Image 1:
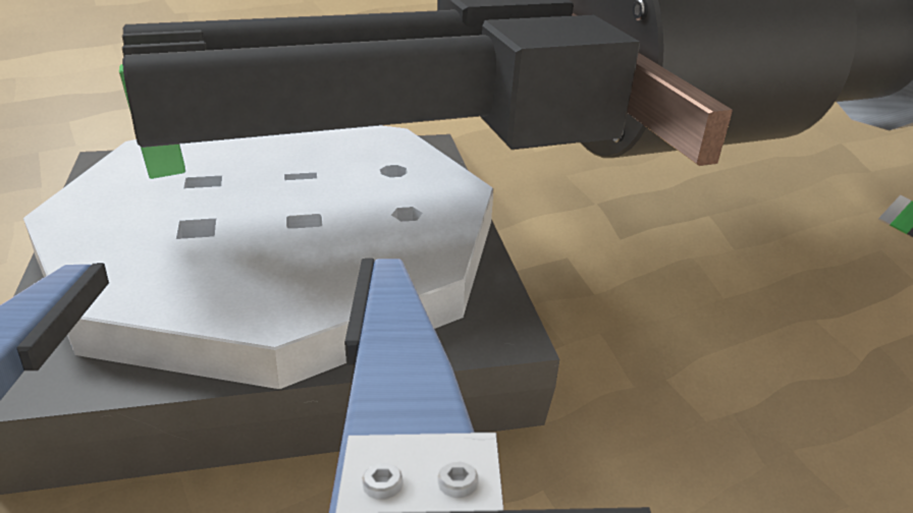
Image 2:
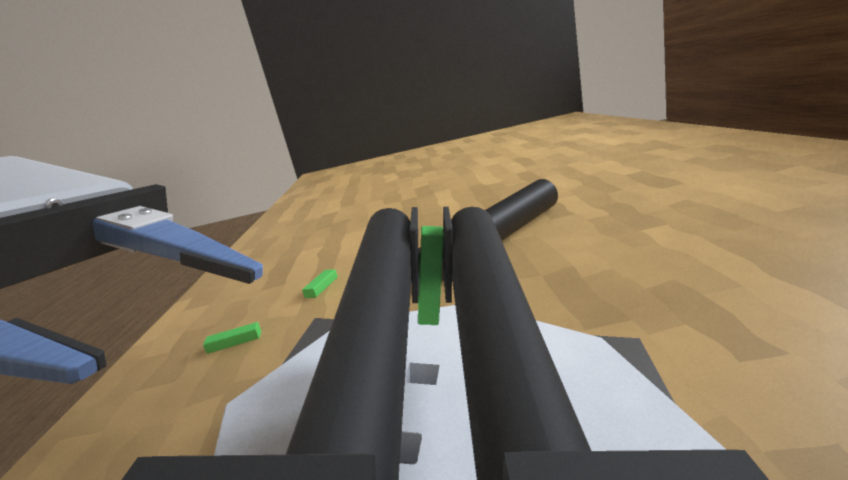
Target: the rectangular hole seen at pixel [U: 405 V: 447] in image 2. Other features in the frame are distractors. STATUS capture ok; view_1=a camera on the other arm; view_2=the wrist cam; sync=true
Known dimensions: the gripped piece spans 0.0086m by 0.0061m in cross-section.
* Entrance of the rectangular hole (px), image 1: (304, 221)
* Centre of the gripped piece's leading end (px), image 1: (167, 171)
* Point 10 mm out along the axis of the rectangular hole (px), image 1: (301, 187)
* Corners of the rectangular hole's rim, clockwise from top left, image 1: (286, 215), (321, 213), (322, 226), (287, 228)
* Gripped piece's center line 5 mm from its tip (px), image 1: (162, 153)
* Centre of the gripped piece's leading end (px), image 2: (428, 318)
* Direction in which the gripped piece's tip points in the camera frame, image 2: [-0.04, 0.95, 0.30]
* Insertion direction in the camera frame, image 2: [0.02, 0.93, 0.36]
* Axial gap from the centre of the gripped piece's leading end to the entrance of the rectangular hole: 16 mm
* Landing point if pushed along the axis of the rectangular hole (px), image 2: (428, 363)
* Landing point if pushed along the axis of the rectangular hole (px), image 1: (177, 227)
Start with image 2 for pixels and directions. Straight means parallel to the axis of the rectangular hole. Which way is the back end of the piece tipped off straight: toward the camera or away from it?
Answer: The back end is tipped away from the camera.
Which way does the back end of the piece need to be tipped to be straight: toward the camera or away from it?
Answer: The back end needs to be tipped toward the camera.
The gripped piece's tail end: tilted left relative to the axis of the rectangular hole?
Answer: No
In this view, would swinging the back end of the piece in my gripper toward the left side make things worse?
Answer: No
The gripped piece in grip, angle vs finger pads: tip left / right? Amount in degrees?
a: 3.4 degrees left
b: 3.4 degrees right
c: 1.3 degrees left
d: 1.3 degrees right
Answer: a
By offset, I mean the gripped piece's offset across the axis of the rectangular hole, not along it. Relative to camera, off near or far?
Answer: Far
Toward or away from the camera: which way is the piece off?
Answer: Away from the camera
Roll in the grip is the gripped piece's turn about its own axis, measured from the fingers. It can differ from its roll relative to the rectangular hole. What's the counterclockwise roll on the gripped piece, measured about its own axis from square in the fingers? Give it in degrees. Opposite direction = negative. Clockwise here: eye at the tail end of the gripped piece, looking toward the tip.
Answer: 0.1
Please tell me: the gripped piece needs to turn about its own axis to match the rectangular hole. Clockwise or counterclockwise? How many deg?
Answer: 8.0 degrees clockwise
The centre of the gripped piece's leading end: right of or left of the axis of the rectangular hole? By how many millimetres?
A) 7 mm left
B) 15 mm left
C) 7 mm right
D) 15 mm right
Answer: C
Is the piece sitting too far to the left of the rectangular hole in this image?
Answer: No
